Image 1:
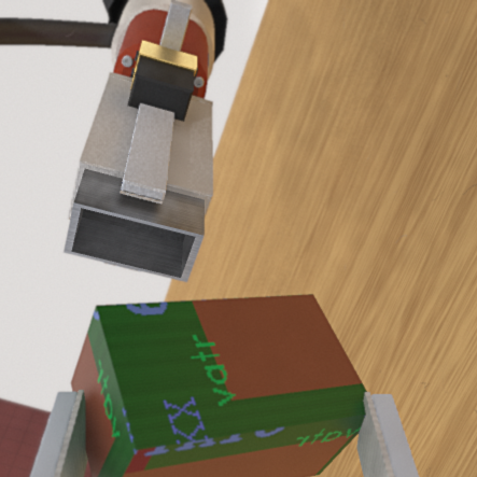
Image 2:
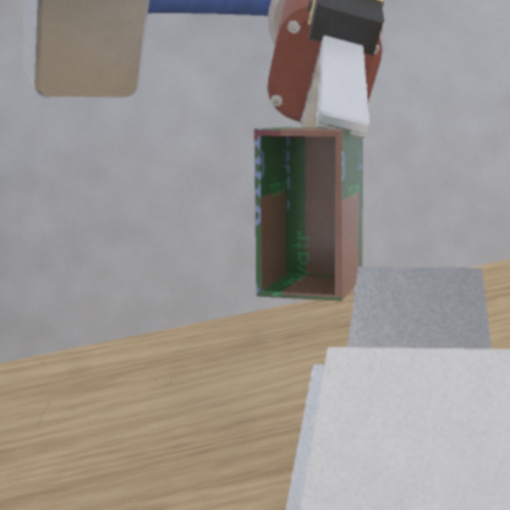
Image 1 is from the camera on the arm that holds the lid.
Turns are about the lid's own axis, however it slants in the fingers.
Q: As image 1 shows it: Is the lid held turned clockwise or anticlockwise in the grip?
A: Clockwise
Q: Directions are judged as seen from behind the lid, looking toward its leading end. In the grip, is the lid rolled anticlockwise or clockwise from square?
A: Clockwise
